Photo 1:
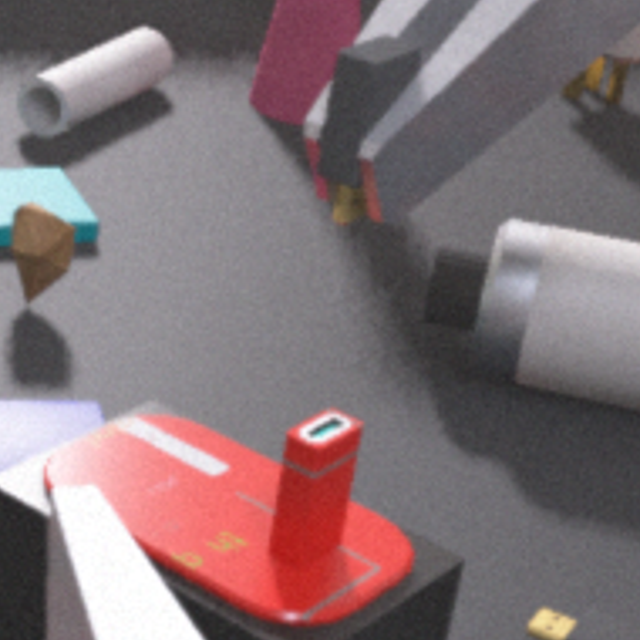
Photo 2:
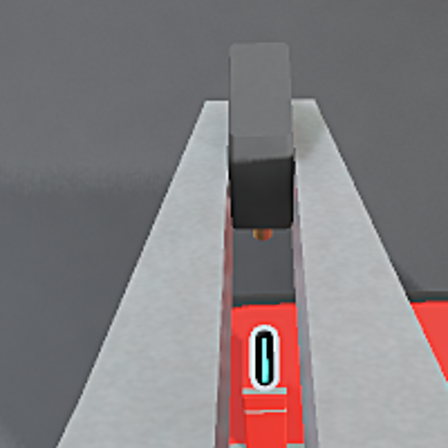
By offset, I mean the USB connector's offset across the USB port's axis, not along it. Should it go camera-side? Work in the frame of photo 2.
Yes.
